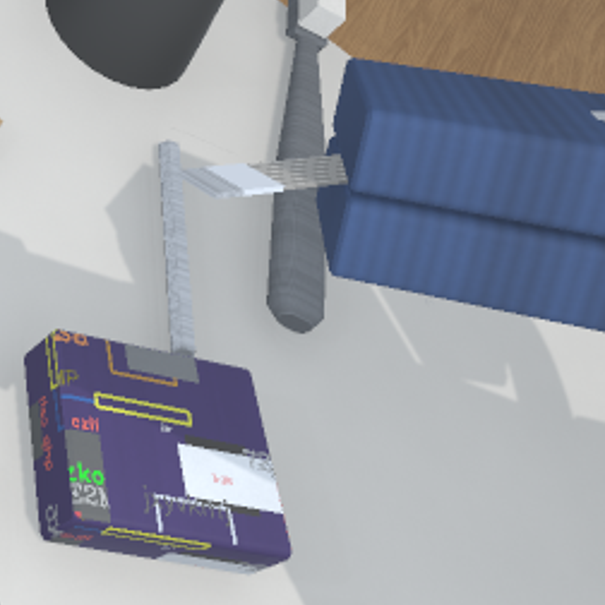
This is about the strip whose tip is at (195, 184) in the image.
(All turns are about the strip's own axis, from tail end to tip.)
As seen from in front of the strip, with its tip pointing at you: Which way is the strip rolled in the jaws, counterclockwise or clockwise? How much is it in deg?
0°
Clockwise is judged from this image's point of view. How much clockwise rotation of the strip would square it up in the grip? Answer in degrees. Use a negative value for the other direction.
0
